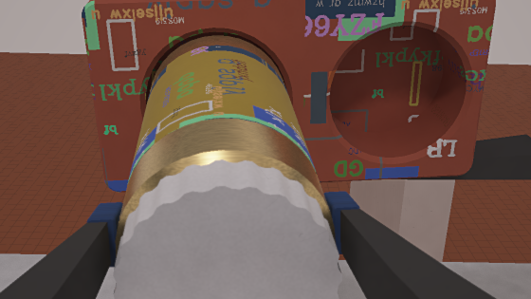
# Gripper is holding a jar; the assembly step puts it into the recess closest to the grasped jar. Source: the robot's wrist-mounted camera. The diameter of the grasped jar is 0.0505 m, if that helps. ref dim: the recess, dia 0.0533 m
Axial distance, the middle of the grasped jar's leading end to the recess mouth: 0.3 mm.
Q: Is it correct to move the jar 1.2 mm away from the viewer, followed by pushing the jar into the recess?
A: Yes. It's already straight, so go ahead.
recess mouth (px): (217, 103)
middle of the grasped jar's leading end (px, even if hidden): (218, 101)
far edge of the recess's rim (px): (219, 167)
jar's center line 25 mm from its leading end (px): (219, 126)
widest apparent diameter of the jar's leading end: 124 px
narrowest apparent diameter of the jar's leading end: 117 px
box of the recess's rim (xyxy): [145, 33, 287, 167]
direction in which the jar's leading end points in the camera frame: [-0.08, -0.44, 0.90]
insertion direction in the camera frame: [-0.07, -0.44, 0.90]
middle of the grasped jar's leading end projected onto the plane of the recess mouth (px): (218, 100)
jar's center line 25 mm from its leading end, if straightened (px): (219, 126)
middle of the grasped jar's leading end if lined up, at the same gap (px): (217, 104)
